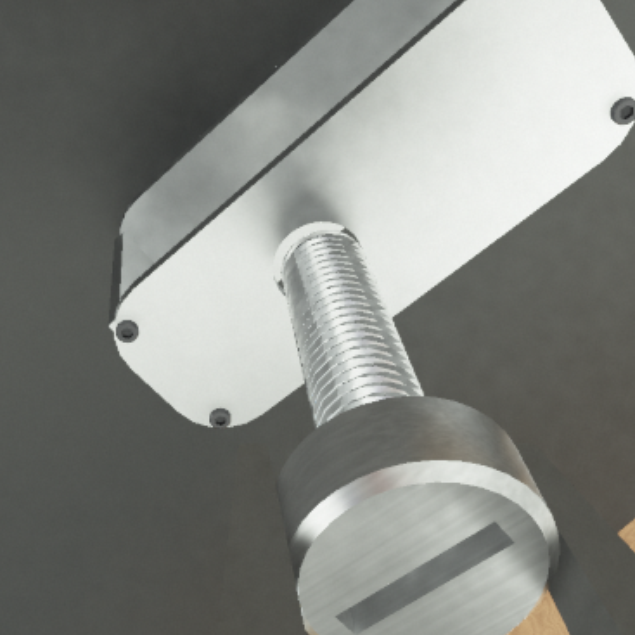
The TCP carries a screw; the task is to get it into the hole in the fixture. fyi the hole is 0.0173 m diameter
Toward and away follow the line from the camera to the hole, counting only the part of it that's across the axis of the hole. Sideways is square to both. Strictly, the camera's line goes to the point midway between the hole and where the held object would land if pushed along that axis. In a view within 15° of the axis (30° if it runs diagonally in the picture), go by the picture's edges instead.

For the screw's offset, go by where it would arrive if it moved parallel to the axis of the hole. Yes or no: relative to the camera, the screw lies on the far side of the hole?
No
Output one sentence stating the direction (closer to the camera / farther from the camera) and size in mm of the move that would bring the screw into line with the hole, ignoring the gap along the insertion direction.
Move it 1 mm farther from the camera.
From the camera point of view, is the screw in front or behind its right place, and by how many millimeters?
In front, 1 mm
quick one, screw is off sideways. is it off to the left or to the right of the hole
to the right
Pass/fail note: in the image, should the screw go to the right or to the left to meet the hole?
To the left
